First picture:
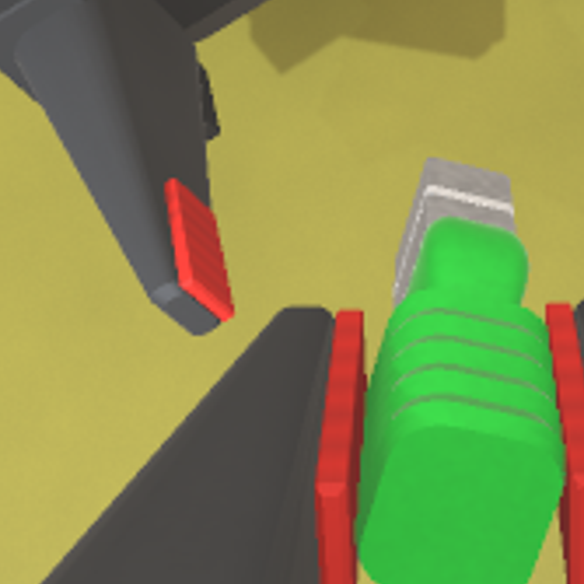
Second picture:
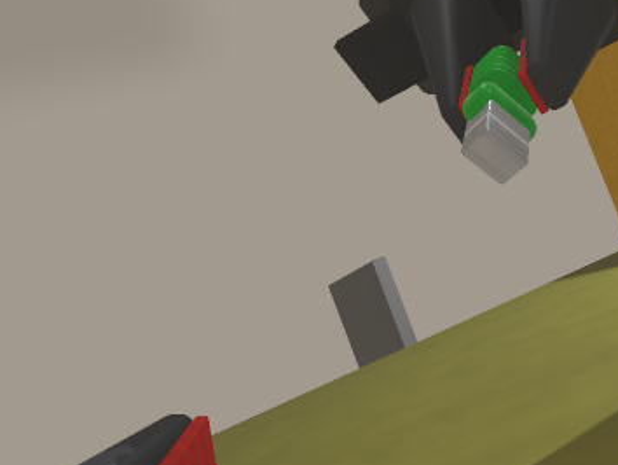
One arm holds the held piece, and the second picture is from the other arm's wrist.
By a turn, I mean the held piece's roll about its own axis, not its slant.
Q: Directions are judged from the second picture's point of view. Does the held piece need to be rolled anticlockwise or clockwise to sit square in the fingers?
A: Clockwise
